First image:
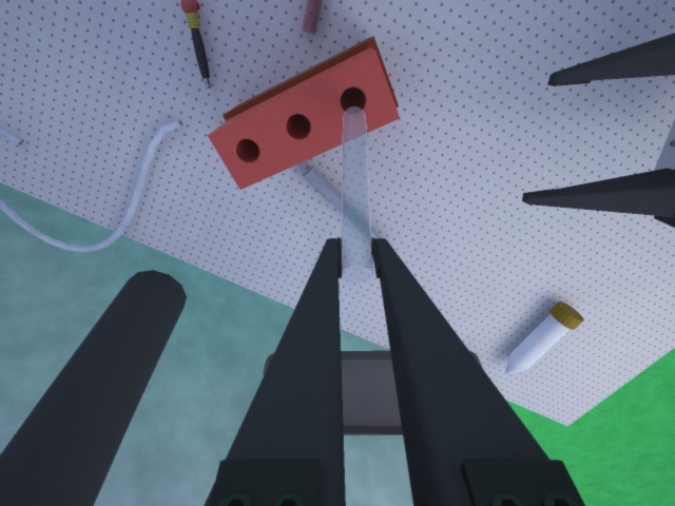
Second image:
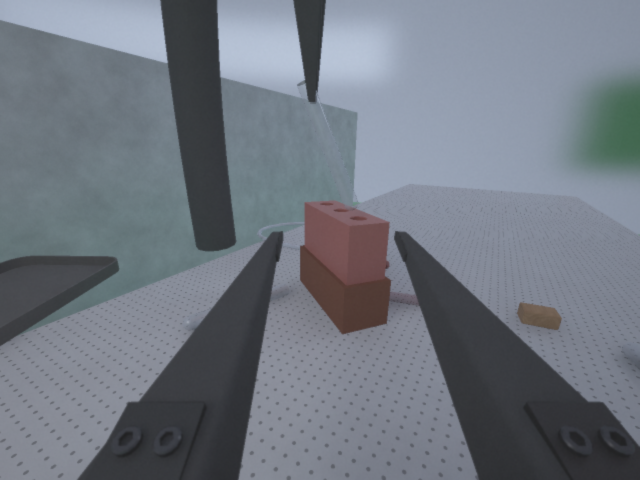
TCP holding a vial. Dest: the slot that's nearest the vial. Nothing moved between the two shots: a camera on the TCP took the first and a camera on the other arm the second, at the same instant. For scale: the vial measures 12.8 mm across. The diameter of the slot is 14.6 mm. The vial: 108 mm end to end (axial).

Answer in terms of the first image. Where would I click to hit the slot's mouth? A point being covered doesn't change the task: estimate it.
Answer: [352, 101]

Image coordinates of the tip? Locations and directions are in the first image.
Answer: [354, 112]

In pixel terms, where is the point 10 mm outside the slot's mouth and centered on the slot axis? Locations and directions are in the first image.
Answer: [353, 104]

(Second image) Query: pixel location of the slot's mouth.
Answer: [358, 218]

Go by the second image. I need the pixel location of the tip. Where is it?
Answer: [353, 209]

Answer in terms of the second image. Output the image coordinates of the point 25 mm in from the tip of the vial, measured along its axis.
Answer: [343, 182]

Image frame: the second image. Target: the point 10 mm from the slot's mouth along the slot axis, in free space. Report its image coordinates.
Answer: [359, 207]

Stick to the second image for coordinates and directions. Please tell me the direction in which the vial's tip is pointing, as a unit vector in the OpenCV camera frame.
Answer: [0.38, 0.88, 0.27]

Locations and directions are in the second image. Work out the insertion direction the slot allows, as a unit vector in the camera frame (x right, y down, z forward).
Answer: [-0.02, 0.95, 0.30]

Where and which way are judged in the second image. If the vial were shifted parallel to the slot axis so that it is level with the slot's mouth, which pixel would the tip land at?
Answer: [353, 218]

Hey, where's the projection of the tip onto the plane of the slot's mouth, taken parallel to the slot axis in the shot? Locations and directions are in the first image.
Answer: [354, 110]

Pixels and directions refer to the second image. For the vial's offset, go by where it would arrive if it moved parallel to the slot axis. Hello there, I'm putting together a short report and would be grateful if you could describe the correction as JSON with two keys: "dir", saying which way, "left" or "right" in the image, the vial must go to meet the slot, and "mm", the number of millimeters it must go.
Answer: {"dir": "right", "mm": 5}

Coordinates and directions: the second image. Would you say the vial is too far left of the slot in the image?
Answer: Yes

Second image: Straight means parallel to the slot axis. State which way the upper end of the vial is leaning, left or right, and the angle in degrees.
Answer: Left, 23 degrees

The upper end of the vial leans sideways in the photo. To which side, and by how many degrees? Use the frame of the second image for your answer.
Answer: Left, 23°

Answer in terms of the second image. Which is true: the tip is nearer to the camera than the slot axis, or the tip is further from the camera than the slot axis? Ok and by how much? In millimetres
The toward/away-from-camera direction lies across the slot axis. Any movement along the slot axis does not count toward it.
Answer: 1 mm nearer
